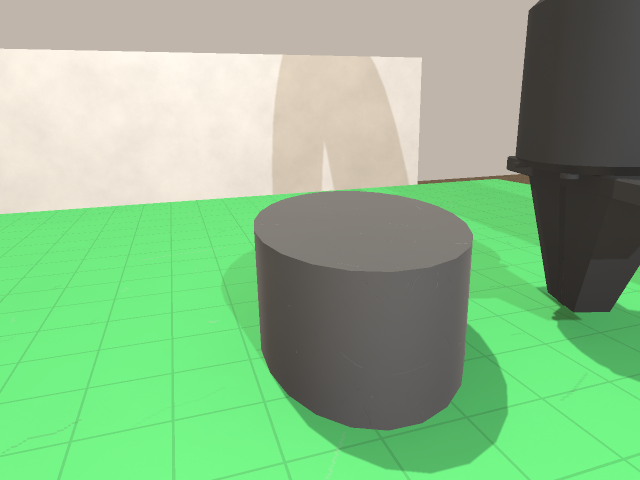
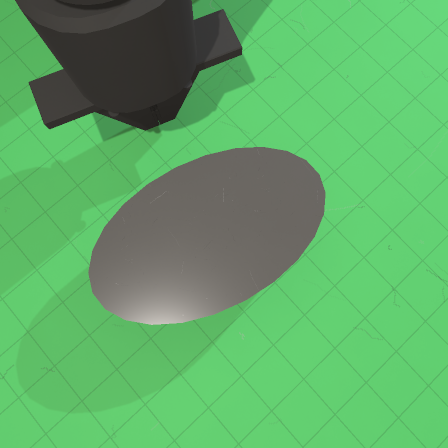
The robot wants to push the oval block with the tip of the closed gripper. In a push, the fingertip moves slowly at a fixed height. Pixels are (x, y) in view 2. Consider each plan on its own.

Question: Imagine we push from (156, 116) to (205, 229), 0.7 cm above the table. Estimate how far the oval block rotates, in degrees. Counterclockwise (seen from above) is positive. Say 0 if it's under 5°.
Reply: 0

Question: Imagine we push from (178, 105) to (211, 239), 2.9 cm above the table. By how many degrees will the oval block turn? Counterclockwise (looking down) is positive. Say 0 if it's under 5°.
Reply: 0

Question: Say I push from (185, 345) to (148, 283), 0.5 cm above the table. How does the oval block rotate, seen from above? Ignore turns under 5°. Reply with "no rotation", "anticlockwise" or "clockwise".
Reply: clockwise
